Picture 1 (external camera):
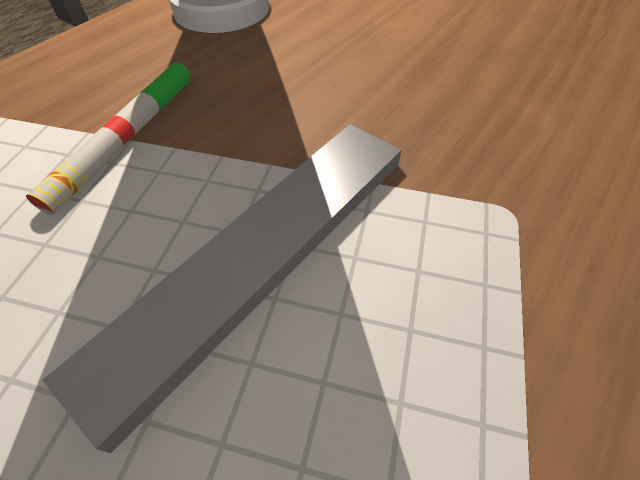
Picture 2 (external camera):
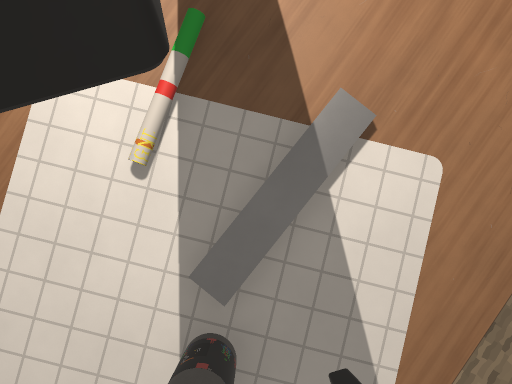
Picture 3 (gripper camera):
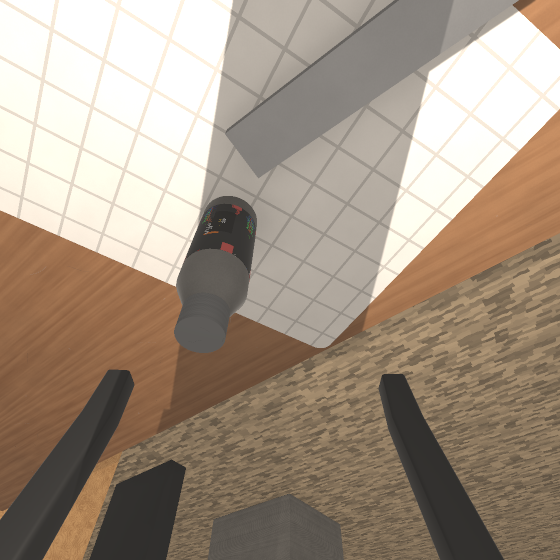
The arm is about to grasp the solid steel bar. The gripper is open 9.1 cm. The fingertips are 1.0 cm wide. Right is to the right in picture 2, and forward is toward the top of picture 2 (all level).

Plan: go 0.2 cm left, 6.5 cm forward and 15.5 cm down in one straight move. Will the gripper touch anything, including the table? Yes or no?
No
